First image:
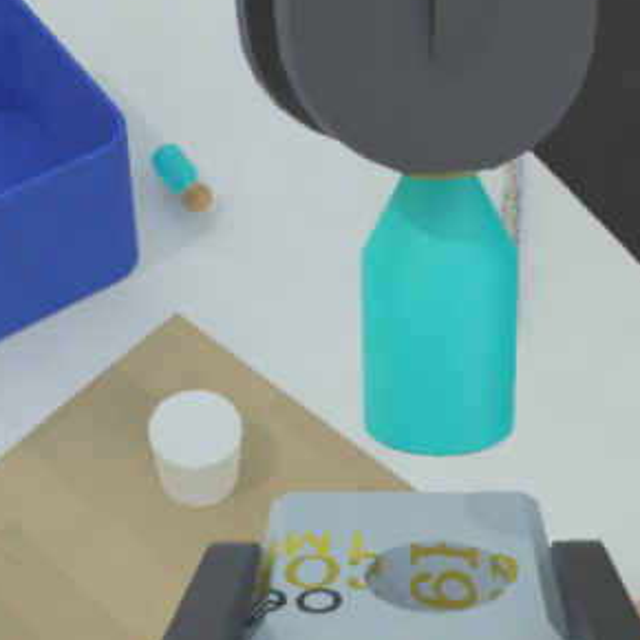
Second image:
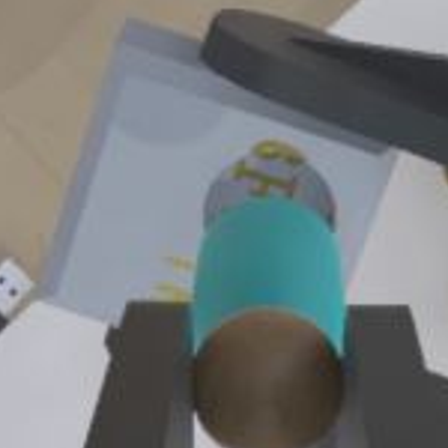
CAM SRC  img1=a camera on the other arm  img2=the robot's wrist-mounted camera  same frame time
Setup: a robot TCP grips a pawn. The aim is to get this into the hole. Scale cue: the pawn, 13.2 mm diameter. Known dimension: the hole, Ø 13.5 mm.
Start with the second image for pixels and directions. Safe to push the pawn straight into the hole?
Yes. It's lined up and straight, so guide it straight in.
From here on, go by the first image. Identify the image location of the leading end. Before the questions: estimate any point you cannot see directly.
(439, 428)
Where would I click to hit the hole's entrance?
(436, 575)
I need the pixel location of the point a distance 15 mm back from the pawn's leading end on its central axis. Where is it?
(439, 261)
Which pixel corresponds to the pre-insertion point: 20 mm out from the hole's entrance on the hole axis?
(438, 371)
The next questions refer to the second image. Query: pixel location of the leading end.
(268, 264)
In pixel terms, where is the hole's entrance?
(269, 216)
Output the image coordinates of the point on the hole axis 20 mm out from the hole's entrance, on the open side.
(268, 284)
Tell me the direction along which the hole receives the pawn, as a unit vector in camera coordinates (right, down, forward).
[0.01, -0.30, 0.95]
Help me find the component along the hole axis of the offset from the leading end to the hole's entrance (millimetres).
14.7
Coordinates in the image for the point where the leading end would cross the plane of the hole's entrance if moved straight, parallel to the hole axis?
(269, 215)
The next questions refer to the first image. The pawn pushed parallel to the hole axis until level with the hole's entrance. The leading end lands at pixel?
(438, 575)
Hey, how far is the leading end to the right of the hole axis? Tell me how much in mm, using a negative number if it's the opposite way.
+0.1
